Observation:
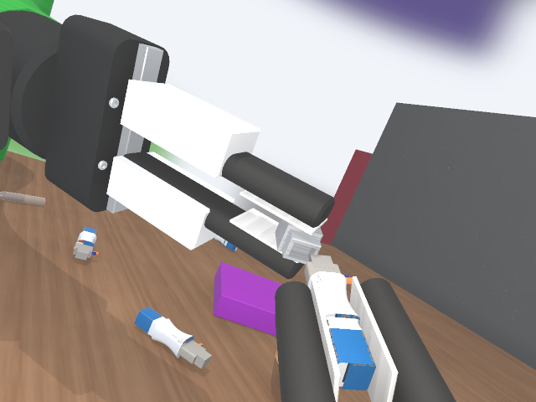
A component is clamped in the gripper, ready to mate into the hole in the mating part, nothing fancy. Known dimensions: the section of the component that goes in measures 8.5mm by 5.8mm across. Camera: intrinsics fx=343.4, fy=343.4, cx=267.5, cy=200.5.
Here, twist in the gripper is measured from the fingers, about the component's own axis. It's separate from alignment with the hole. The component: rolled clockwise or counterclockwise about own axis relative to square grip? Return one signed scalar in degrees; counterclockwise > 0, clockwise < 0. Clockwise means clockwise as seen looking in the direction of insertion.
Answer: -9

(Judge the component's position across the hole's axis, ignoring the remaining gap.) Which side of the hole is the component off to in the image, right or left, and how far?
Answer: Right, 5.7 mm

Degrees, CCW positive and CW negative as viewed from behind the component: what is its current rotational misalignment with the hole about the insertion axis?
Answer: 13°

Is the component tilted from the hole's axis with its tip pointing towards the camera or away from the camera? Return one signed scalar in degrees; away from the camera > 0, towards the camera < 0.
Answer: 0

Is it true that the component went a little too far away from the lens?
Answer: Yes
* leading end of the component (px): (318, 260)
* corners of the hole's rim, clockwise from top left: (294, 242), (316, 249), (309, 262), (288, 256)
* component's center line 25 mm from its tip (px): (331, 302)
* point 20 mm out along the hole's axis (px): (309, 284)
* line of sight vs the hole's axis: 34 degrees
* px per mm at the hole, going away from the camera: 2.1
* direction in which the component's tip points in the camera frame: [-0.04, -0.42, 0.91]
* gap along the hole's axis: 0.1 mm
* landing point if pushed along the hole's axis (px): (318, 260)
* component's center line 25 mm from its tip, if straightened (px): (331, 302)
